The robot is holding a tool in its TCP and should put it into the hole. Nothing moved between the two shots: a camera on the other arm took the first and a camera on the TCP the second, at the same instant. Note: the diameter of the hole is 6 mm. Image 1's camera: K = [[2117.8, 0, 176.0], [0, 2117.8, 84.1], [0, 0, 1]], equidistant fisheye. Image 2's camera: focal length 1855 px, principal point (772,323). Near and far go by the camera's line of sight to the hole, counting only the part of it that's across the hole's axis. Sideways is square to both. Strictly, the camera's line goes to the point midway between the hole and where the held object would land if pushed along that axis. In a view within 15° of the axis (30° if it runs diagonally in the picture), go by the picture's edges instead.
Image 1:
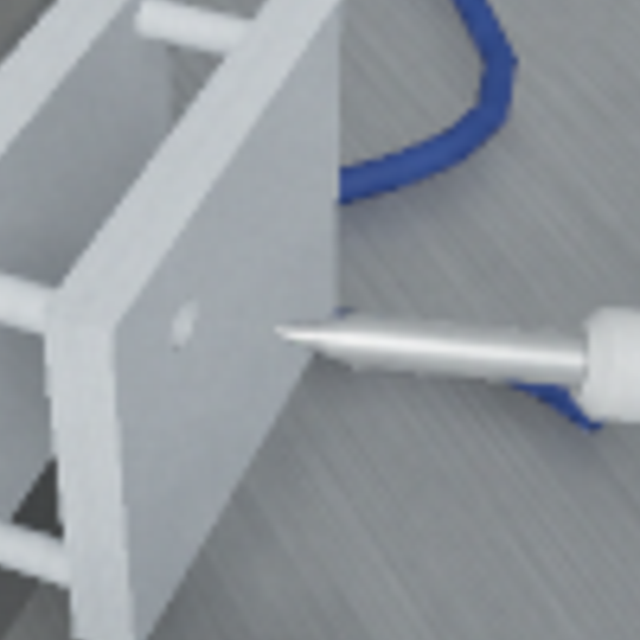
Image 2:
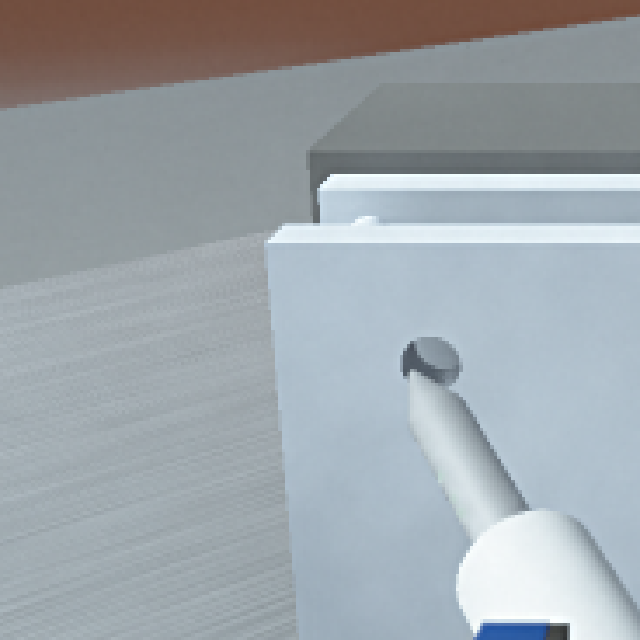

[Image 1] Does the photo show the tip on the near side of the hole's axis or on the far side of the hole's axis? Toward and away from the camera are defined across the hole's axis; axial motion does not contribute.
near side

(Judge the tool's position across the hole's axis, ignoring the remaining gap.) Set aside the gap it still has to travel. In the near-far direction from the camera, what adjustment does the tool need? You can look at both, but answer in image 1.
Move it farther from the camera.

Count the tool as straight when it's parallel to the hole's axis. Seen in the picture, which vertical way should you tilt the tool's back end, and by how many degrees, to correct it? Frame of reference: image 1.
Down, 10°

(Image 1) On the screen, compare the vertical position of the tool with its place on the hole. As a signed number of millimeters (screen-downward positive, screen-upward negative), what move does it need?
+2.0 mm

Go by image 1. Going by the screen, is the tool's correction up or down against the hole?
The correction is down on the screen.

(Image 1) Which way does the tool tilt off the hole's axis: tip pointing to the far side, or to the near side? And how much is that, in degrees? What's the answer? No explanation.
near side, 26 degrees

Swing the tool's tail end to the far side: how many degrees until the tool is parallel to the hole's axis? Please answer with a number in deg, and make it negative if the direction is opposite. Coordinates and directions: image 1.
-26
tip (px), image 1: (275,331)
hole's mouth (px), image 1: (182,325)
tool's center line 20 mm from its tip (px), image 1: (465,350)
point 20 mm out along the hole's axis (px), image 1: (364,377)
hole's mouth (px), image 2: (430,364)
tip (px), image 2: (413,374)
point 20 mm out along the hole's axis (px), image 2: (392,436)
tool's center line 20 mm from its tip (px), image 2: (475,482)
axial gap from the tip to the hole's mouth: 10.2 mm
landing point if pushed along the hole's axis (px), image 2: (432,340)
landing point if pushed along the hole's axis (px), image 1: (183,305)
